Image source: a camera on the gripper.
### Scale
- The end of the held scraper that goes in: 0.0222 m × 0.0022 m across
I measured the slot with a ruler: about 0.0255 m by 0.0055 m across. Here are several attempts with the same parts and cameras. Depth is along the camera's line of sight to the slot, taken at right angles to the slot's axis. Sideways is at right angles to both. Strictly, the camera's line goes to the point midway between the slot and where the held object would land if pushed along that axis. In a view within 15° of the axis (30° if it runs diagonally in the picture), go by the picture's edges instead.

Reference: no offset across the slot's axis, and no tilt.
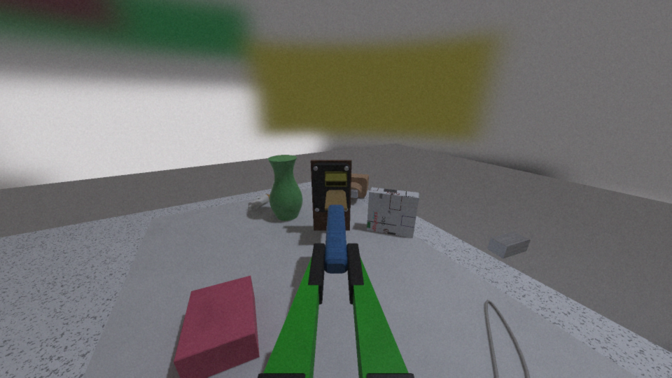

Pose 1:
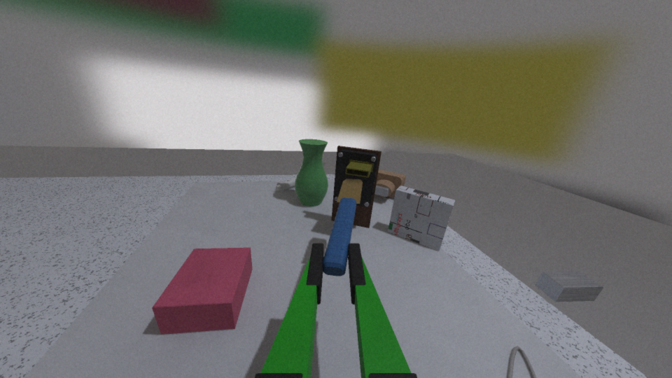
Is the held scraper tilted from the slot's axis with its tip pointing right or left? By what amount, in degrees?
Left, 7.8 degrees
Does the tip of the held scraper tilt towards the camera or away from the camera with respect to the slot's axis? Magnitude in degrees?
Towards, 5.3 degrees
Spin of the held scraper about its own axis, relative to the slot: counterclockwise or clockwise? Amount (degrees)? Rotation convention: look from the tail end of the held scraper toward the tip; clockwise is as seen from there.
Counterclockwise, 4.6 degrees

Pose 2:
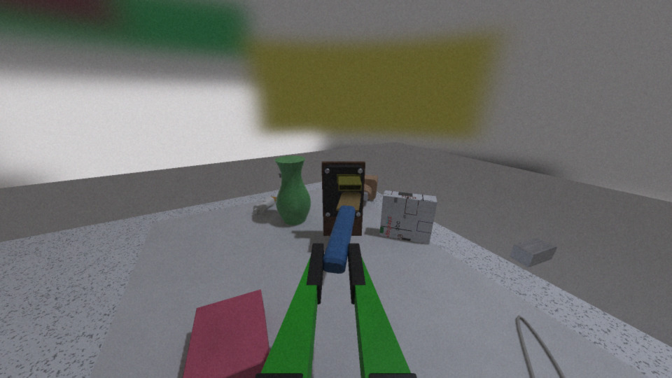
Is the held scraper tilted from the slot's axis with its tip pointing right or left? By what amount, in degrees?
Right, 8.9 degrees
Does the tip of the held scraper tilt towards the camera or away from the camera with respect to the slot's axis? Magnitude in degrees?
Away, 2.7 degrees
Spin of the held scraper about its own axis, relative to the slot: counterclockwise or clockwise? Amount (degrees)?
0.0 degrees

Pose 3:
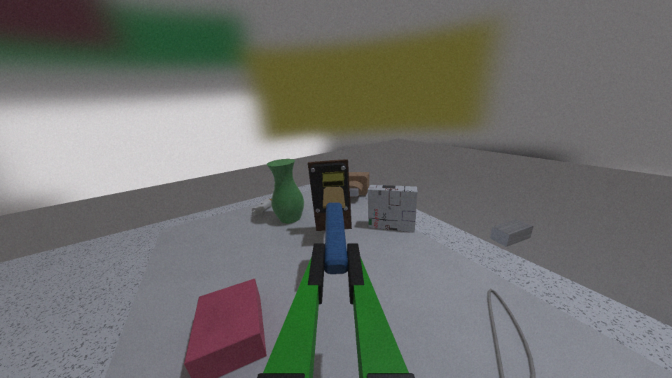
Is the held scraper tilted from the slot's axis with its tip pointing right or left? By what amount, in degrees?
Left, 1.6 degrees
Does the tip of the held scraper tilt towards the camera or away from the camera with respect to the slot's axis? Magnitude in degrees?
Towards, 2.2 degrees
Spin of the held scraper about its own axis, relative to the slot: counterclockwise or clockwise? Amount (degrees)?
Clockwise, 4.4 degrees

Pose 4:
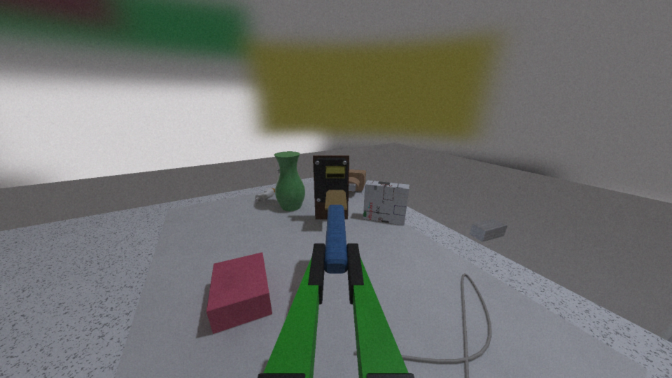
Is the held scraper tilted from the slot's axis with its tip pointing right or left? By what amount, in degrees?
0.0 degrees
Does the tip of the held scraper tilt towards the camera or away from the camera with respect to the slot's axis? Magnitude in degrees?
0.0 degrees
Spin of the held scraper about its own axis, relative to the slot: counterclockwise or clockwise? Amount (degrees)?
0.0 degrees

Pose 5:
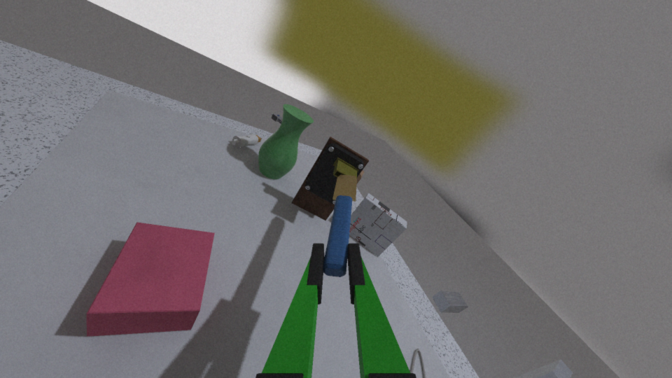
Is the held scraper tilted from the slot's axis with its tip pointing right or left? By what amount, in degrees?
Right, 1.9 degrees
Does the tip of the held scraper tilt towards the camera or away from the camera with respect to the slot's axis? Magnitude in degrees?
Towards, 2.9 degrees
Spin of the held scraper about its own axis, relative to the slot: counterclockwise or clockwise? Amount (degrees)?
Counterclockwise, 28.9 degrees
